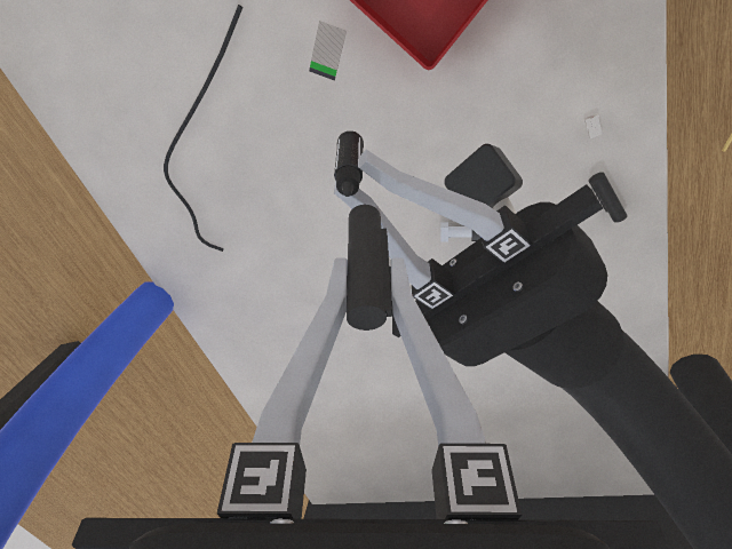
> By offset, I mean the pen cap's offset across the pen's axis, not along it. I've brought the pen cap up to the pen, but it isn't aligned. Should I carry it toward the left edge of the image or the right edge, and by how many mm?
The left edge, 7.7 mm
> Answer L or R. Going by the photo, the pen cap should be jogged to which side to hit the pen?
L
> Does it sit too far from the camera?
Yes.
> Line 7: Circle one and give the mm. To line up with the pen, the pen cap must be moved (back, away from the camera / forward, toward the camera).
Forward, toward the camera, 10.9 mm
